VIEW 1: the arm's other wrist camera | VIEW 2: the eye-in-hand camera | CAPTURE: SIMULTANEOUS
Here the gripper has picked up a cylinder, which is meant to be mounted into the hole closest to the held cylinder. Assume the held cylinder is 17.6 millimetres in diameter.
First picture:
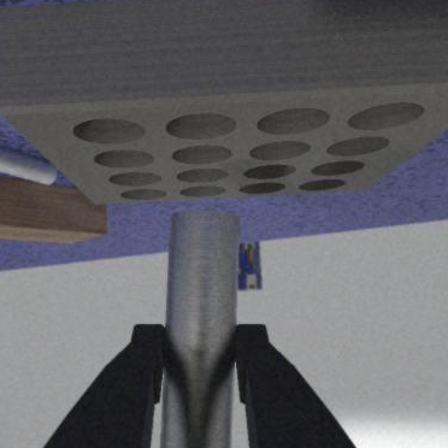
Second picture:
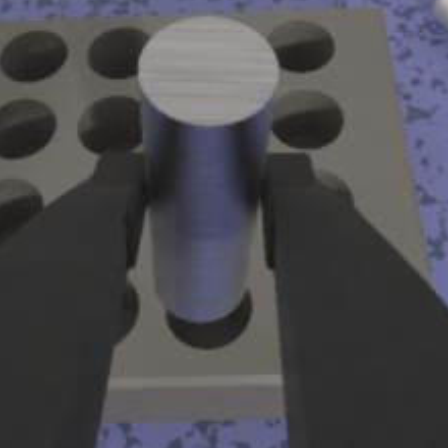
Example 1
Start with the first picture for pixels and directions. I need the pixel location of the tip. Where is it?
(204, 217)
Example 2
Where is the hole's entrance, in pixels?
(201, 127)
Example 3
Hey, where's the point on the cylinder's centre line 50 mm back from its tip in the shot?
(197, 420)
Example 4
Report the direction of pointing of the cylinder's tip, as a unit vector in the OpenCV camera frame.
[0.04, -1.00, 0.08]
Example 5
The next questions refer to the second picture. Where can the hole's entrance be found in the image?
(208, 306)
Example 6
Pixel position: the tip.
(200, 276)
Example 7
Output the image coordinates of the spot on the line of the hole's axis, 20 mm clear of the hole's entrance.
(201, 264)
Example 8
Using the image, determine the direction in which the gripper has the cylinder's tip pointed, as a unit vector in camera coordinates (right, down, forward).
[-0.04, 0.62, 0.78]
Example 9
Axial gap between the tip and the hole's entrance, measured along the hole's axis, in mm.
25 mm
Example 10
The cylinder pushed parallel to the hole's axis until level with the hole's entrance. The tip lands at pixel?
(209, 327)
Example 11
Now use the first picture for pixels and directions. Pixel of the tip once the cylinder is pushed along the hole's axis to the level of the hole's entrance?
(199, 120)
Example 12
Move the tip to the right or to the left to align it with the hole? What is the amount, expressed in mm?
0 mm
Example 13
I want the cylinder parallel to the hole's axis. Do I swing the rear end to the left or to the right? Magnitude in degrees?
Right, 5°
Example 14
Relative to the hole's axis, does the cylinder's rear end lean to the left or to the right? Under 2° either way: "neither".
Left
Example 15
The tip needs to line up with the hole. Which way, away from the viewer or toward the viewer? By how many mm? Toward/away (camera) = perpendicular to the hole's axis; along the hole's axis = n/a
Away, 5 mm
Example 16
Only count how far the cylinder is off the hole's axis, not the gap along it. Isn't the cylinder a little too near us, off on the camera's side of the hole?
Yes
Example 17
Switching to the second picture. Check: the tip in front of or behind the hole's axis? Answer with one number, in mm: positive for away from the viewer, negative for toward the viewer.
-5
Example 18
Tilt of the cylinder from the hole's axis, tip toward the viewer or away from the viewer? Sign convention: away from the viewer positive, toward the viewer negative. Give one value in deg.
1
